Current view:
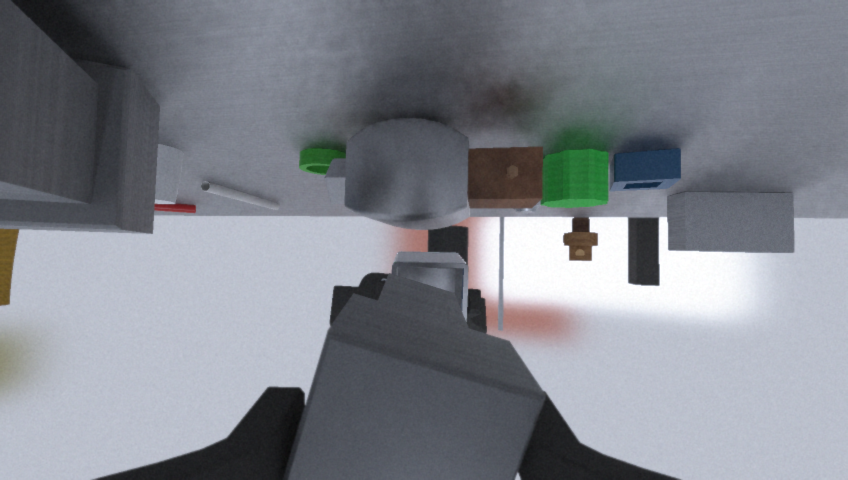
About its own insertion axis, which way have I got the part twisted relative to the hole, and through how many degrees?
Clockwise, through 15.9 degrees.
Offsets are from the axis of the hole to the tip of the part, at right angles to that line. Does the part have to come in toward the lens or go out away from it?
out
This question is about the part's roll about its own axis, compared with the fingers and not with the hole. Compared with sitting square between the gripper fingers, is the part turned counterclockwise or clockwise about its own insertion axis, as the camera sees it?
Clockwise
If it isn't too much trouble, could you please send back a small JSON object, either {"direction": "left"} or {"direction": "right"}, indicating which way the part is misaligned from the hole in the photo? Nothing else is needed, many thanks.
{"direction": "left"}
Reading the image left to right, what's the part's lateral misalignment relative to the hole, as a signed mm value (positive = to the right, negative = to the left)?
-8.5 mm
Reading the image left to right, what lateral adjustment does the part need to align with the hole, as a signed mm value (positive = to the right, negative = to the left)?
+8.5 mm
